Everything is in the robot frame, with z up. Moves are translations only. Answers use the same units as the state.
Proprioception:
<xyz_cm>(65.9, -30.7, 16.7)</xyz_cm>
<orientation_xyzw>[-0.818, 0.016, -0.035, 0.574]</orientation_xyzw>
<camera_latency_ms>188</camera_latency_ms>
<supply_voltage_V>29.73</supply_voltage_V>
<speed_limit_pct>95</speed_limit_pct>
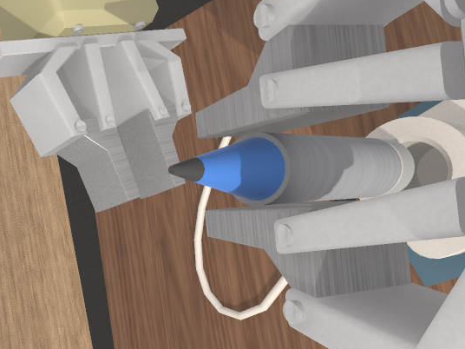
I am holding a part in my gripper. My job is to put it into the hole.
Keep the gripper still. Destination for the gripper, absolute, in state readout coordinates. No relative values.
(65.9, -30.7, 16.7)
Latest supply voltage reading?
29.73 V
